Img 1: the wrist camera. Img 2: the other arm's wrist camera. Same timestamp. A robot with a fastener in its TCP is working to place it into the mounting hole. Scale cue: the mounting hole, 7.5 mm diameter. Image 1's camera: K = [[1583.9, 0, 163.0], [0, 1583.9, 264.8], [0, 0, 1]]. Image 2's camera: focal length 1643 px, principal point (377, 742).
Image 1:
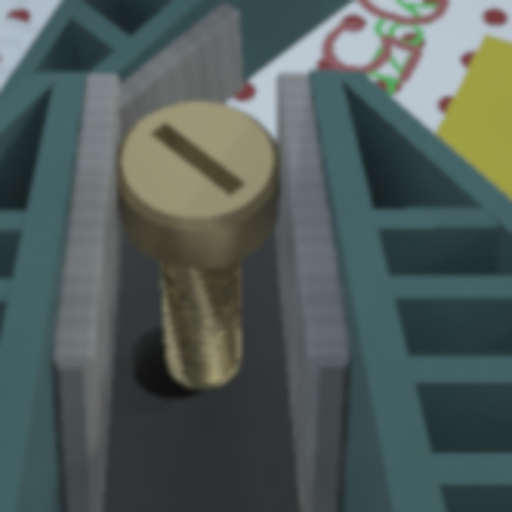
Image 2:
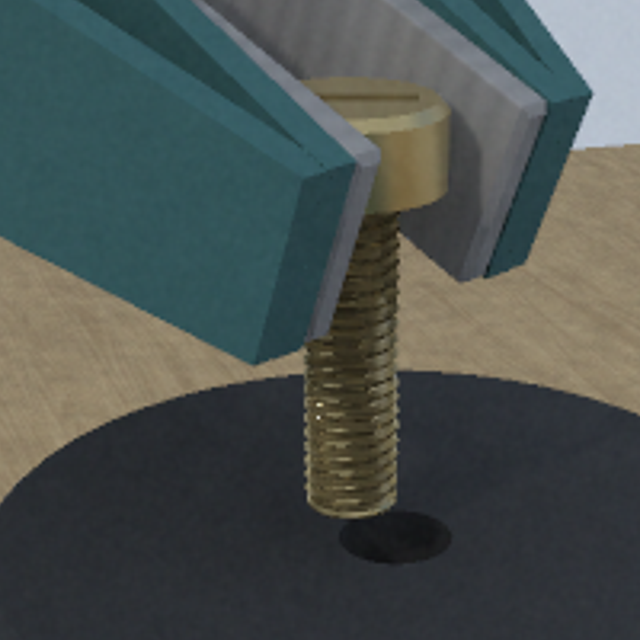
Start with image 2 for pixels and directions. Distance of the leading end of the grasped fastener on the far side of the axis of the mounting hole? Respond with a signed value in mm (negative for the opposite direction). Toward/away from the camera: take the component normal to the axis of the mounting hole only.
-1

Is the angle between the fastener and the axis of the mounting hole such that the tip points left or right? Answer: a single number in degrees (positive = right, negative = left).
0
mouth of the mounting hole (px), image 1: (174, 361)
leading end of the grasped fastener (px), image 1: (203, 359)
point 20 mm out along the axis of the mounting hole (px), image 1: (170, 209)
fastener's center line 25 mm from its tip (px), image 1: (197, 158)
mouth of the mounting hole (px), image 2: (395, 536)
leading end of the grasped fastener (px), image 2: (351, 500)
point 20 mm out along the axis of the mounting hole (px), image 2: (397, 236)
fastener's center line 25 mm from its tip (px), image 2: (349, 97)
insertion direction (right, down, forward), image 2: [0.00, 0.82, 0.58]
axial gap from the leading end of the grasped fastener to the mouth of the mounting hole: 3 mm
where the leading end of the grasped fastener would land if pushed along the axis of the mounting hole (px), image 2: (351, 540)
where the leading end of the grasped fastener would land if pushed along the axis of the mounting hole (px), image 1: (203, 378)

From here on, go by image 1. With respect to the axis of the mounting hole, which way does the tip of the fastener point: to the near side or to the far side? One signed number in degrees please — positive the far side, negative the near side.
1
